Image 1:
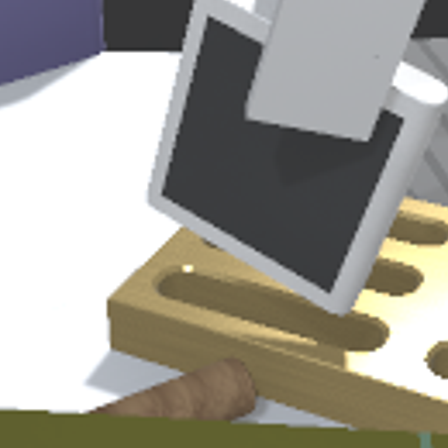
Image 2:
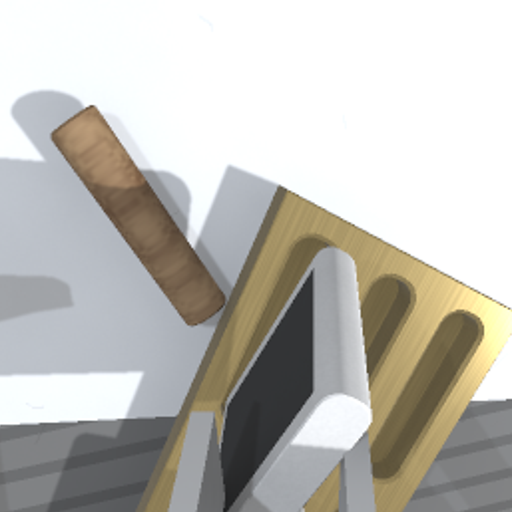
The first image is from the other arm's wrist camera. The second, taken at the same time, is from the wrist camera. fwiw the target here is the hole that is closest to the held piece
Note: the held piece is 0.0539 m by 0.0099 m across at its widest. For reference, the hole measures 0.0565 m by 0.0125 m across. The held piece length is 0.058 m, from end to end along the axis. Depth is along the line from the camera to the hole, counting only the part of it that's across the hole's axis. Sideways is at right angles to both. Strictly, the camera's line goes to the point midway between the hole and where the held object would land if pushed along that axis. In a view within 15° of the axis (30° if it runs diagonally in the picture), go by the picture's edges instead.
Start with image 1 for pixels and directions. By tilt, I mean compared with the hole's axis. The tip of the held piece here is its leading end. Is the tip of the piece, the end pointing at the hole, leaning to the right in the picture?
No
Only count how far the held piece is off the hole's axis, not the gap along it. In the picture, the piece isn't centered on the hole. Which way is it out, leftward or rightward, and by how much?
Leftward, 4.3 mm
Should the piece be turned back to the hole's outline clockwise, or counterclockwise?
counterclockwise
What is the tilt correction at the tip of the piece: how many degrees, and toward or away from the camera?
11° toward the camera
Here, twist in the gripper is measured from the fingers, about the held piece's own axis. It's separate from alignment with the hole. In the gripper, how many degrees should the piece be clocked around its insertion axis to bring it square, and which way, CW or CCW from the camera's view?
31° CCW
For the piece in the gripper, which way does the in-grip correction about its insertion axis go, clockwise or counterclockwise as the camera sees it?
counterclockwise
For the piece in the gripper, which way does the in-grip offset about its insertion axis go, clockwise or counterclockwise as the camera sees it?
clockwise
